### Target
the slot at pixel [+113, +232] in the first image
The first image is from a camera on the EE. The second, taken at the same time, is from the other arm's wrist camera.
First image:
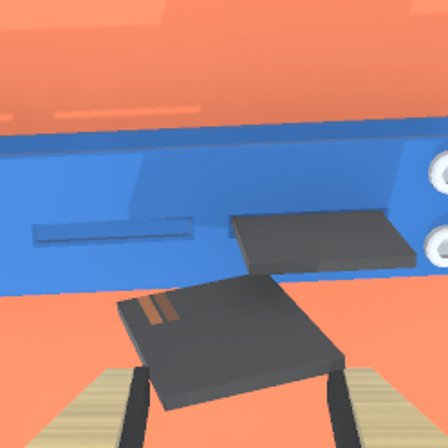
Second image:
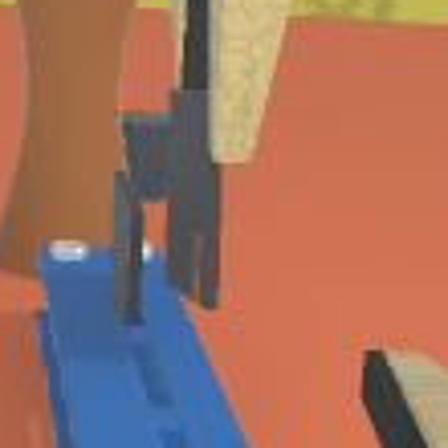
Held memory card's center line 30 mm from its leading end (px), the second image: (194,104)
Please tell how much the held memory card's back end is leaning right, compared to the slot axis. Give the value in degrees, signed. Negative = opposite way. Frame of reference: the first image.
11
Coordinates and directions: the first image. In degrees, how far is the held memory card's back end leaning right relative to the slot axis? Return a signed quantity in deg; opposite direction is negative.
11
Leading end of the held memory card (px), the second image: (189,295)
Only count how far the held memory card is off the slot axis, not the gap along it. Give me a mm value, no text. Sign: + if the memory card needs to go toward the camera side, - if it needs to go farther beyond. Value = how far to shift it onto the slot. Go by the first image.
8.3
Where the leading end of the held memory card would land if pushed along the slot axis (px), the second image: (186,340)
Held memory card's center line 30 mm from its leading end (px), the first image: (251,376)
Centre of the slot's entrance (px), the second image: (148,370)
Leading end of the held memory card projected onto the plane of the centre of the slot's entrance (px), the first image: (189,274)
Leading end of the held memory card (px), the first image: (192,291)
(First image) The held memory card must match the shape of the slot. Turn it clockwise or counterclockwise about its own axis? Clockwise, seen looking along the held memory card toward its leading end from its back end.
Clockwise
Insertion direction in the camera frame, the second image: [-0.01, 0.96, 0.29]
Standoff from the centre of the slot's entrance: 7.6 mm
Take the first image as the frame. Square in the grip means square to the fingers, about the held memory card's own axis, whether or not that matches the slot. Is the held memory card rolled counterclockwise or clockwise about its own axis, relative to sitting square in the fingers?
Counterclockwise
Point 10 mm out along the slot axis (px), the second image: (152,308)
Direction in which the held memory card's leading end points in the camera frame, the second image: [-0.01, 0.99, 0.11]
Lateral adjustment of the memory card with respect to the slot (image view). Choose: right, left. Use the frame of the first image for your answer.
Left
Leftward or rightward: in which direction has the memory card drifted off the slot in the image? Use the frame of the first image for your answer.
Rightward
